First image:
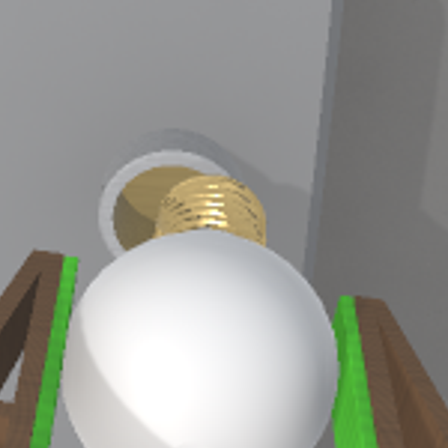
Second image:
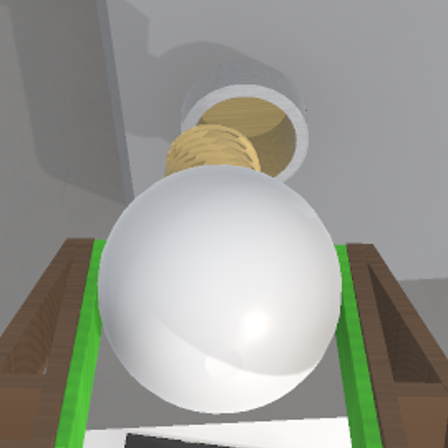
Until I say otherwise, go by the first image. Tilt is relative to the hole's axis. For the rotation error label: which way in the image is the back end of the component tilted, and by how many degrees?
Left, 2.9°
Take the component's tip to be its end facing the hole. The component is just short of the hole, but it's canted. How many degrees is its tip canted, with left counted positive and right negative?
-2.9°
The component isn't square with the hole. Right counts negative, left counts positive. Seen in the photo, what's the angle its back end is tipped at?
2.9°
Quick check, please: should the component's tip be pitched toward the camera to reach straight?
No
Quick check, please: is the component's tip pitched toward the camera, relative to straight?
Yes
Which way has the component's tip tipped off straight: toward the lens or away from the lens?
Toward the lens, by 3.9°.
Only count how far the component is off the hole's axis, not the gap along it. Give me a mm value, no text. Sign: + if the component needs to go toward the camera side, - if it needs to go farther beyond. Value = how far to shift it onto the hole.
-1
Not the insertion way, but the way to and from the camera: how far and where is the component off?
1 mm too close to the camera
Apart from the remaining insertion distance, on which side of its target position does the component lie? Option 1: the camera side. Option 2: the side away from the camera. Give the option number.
1
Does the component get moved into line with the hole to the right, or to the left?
left
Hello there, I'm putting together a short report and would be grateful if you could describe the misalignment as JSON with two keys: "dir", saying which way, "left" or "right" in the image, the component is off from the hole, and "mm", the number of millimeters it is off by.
{"dir": "right", "mm": 5}
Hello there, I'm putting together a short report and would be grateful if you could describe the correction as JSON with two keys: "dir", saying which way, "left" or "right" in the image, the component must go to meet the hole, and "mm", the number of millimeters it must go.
{"dir": "left", "mm": 5}
